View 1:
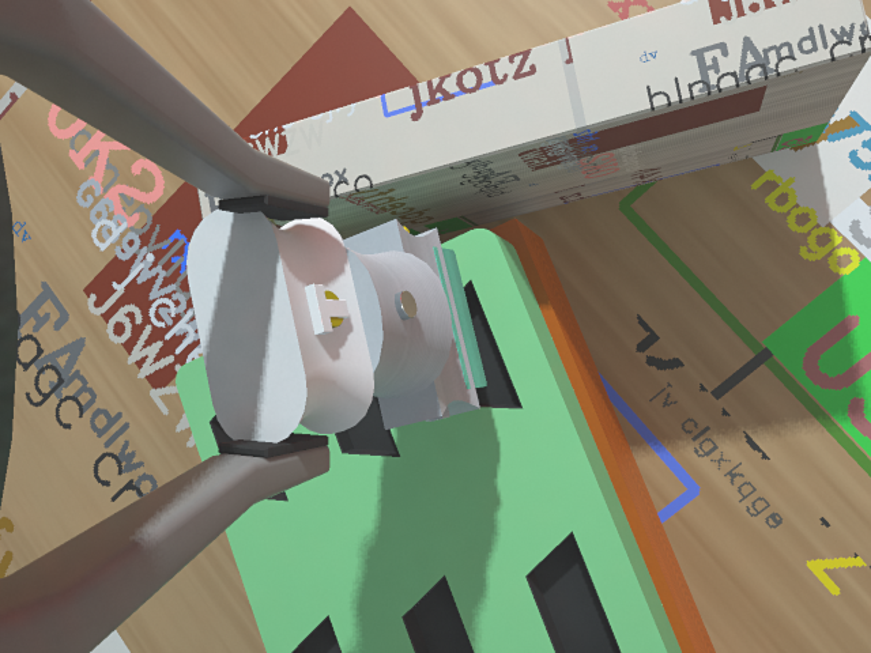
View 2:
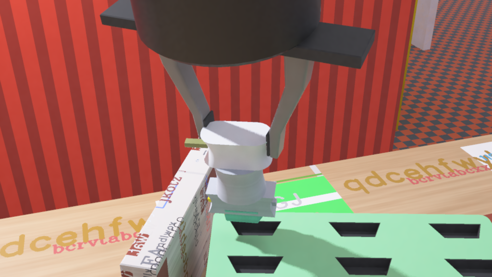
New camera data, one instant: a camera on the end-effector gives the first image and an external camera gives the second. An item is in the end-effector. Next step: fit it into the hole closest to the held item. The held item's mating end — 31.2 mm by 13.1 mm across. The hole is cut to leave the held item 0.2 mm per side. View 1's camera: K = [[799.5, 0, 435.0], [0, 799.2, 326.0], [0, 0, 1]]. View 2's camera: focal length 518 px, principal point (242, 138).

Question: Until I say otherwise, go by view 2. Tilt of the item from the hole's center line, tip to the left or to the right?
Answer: Right

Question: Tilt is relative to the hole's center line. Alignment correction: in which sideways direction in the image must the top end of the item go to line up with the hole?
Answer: Right

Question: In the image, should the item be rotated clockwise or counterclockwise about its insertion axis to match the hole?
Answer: counterclockwise

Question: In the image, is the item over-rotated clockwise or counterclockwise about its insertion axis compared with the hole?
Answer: clockwise

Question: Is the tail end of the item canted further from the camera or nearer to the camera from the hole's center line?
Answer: Nearer

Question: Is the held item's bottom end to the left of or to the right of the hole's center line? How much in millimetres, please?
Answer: Left, 7.1 mm

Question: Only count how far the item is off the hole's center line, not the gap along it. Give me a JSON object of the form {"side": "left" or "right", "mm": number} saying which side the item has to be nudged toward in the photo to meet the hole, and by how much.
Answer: {"side": "right", "mm": 7.1}
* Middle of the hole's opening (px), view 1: (469, 354)
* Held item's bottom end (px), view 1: (447, 325)
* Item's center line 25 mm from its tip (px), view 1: (386, 324)
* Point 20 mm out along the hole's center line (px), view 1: (445, 355)
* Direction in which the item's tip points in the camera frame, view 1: [0.49, 0.00, 0.87]
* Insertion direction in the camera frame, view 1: [0.30, 0.03, 0.95]
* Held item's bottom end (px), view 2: (243, 214)
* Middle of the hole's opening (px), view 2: (255, 228)
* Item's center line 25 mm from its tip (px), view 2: (241, 185)
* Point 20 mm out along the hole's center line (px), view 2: (255, 201)
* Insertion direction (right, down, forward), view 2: [0.01, 0.88, 0.48]
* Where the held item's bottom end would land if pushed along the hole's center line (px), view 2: (244, 227)
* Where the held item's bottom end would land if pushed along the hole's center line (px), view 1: (459, 326)

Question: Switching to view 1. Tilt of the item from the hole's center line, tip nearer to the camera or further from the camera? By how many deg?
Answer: Nearer, 12°

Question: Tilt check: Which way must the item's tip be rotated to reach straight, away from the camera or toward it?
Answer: The tip must be rotated 12° away from the camera.

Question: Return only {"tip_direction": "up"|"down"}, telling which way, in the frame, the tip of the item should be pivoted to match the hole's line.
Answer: {"tip_direction": "down"}

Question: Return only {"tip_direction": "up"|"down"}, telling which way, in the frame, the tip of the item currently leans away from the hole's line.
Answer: {"tip_direction": "up"}
